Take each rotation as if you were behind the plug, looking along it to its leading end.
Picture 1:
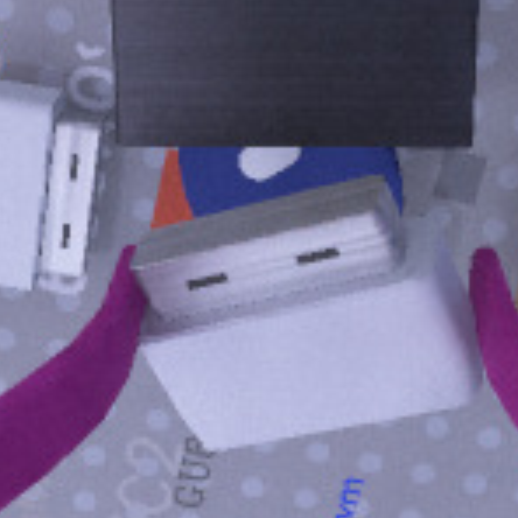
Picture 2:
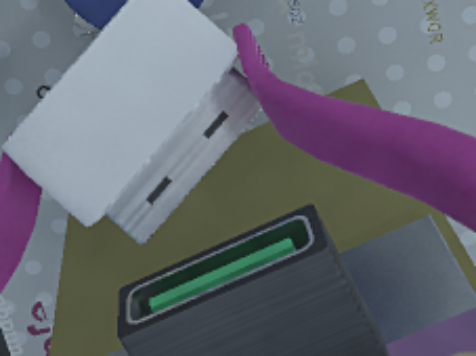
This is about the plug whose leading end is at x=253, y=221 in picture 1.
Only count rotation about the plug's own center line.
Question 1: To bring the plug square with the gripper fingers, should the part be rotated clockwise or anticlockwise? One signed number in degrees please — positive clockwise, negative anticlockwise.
9
